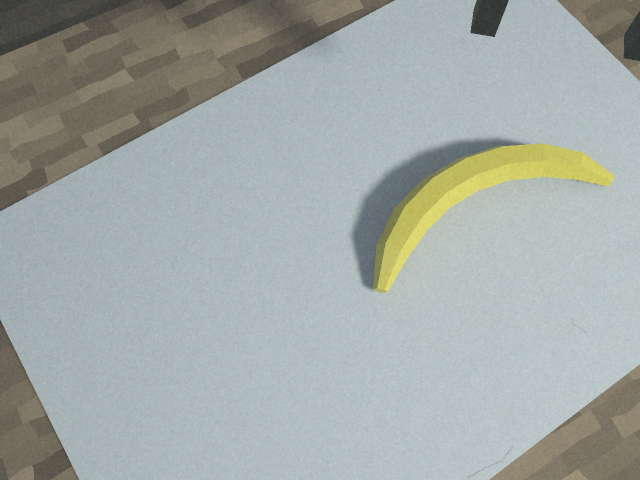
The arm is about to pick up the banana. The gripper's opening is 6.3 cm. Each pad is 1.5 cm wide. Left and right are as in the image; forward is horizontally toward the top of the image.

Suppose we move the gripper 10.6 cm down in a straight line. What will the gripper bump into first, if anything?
Nothing
